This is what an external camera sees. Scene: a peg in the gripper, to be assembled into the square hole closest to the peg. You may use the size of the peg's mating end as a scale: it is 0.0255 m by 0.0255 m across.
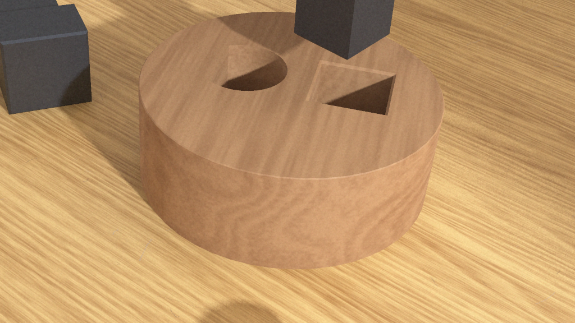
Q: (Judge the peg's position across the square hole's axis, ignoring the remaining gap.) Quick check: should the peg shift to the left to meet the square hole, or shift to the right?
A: It should shift to the right.

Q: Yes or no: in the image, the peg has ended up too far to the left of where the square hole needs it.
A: Yes

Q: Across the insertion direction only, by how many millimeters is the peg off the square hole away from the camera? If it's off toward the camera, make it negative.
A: +2.7 mm

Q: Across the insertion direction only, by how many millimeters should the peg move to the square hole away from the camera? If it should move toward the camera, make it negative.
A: -2.7 mm

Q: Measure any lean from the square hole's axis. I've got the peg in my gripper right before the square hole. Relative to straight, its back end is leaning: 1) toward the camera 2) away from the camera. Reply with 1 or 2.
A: 1

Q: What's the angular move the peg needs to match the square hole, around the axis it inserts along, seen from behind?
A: 29 degrees counterclockwise
